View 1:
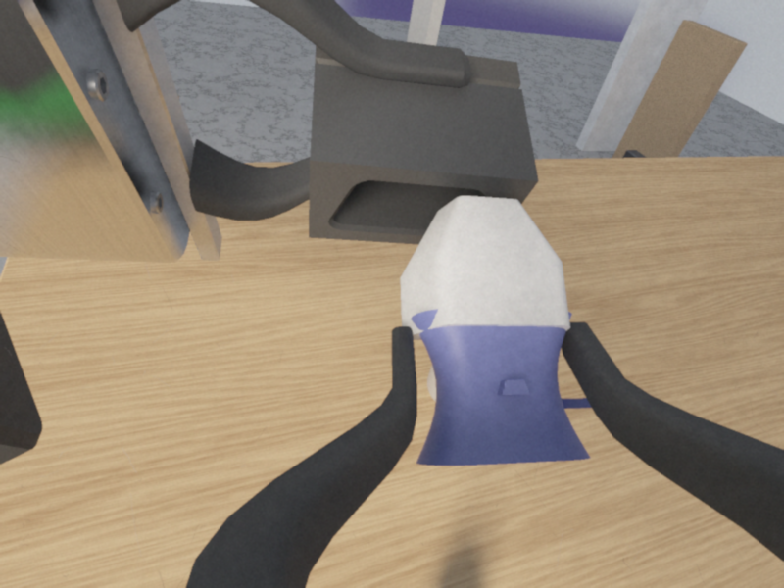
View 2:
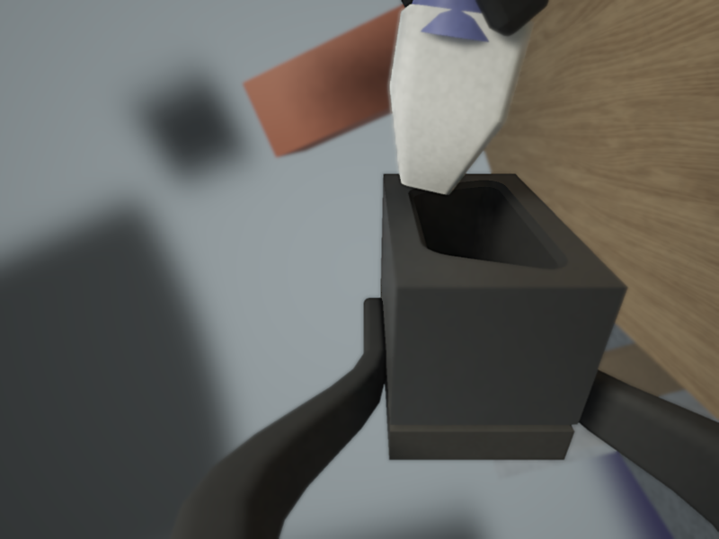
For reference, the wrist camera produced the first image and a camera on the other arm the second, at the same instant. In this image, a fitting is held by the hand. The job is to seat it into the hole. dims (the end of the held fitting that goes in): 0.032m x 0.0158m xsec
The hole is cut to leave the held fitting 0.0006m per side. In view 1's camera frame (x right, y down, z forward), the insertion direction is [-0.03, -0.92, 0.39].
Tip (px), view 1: (482, 207)
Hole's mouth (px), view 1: (413, 211)
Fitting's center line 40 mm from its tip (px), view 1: (499, 411)
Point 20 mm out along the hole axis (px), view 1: (418, 298)
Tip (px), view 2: (421, 177)
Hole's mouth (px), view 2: (472, 214)
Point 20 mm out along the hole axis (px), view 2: (490, 81)
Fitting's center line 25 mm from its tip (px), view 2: (453, 22)
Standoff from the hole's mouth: 2.2 mm
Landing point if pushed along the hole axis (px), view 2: (420, 188)
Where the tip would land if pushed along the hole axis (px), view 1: (481, 197)

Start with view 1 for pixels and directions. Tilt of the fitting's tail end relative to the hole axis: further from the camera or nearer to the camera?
Further

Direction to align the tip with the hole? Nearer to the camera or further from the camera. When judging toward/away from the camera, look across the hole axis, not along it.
Further

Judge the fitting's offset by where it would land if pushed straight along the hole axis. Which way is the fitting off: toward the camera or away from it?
Toward the camera, 2.5 mm.

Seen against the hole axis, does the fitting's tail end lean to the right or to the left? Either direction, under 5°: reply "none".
none
